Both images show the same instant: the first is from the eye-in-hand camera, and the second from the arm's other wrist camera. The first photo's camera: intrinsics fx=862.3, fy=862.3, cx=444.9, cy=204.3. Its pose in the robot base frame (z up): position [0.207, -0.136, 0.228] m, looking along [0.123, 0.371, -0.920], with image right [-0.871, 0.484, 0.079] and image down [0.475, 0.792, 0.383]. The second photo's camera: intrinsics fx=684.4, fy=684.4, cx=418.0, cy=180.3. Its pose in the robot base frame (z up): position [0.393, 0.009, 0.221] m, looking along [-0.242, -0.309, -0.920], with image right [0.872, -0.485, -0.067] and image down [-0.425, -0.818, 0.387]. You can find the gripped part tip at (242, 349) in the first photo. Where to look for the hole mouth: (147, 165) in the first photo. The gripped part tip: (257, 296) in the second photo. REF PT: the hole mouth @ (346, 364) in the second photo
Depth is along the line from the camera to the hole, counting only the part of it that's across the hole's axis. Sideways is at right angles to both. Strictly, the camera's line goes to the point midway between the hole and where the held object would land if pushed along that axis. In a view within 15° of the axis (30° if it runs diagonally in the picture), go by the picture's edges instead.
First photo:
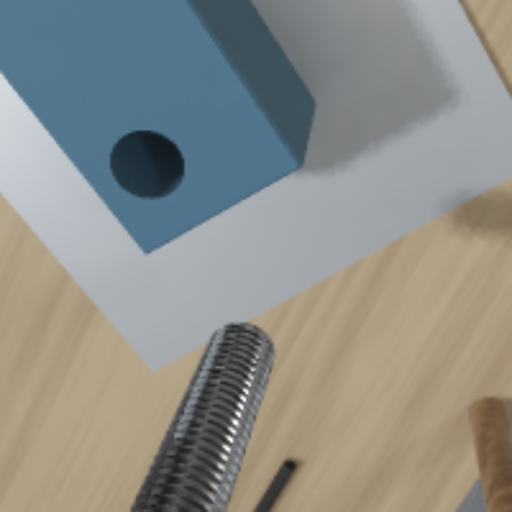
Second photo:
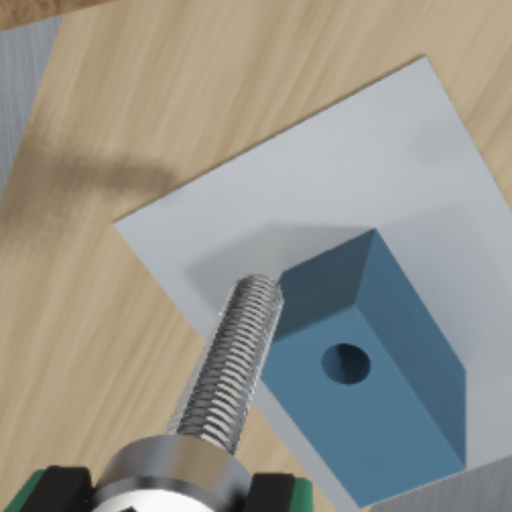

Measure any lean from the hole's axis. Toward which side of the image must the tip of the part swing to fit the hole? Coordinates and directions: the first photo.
Left
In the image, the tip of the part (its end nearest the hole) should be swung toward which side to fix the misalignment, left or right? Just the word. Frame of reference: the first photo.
left
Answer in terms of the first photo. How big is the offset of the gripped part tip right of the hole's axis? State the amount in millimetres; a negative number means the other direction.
36.4
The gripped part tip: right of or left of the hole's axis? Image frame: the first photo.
right
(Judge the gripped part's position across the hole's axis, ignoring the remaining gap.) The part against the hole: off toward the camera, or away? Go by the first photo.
away
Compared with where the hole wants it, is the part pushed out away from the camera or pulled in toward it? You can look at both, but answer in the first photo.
Pushed out
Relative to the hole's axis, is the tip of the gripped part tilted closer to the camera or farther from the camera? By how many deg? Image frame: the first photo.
2.0° closer
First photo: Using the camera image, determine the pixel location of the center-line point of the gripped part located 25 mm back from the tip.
(216, 415)
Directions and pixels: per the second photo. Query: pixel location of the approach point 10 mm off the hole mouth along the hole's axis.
(341, 383)
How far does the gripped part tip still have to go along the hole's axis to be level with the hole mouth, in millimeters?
20.1 mm
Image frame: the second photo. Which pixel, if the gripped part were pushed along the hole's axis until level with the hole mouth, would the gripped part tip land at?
(275, 262)
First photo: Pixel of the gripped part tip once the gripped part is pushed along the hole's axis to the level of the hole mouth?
(253, 307)
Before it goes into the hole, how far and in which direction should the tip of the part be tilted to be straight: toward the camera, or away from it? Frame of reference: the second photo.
1.6° toward the camera
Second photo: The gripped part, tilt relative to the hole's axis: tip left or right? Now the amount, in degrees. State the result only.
3.9° left
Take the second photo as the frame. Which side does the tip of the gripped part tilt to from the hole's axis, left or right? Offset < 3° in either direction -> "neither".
left
